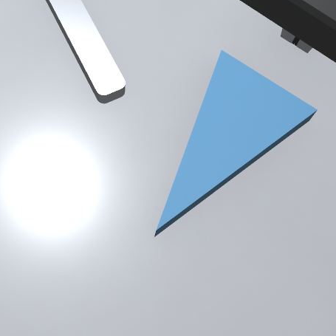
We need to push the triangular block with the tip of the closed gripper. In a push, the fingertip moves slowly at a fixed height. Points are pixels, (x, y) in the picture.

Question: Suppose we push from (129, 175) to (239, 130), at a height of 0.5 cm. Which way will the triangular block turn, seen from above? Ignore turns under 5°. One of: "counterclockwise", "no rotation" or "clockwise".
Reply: counterclockwise
